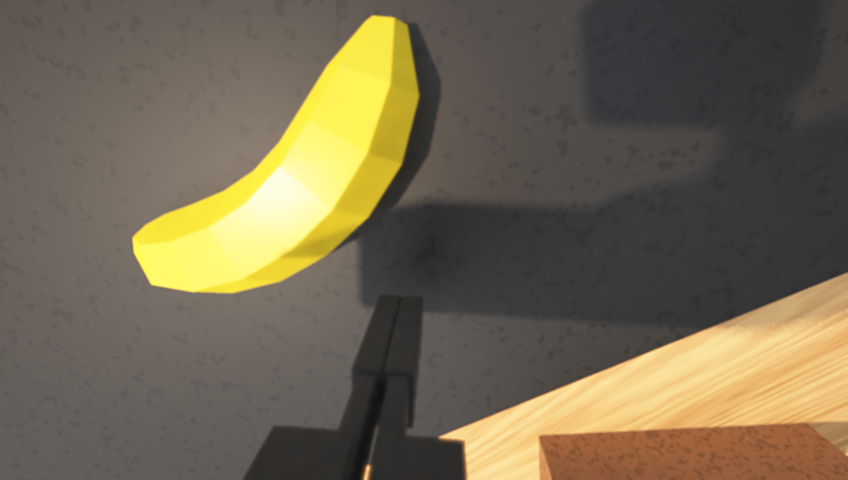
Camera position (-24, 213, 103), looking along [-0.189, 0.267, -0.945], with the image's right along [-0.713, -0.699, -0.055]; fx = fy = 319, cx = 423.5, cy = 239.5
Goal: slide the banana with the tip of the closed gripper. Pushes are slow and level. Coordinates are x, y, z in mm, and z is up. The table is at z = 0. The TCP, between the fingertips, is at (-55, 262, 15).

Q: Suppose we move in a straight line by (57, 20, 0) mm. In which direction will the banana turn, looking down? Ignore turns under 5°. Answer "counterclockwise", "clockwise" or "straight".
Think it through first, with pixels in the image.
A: The push goes from (401, 318) to (221, 240).
In the image, it goes mostly left.
The center of mass is at (281, 199). Projected to the push's height, it's at (277, 201).
The push's line passes below the center of mass.
Pushing left, below the center of mass, turns it clockwise.
Answer: clockwise

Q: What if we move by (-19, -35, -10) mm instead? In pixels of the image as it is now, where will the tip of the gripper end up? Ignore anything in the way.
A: (517, 272)

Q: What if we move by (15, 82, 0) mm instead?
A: (227, 422)
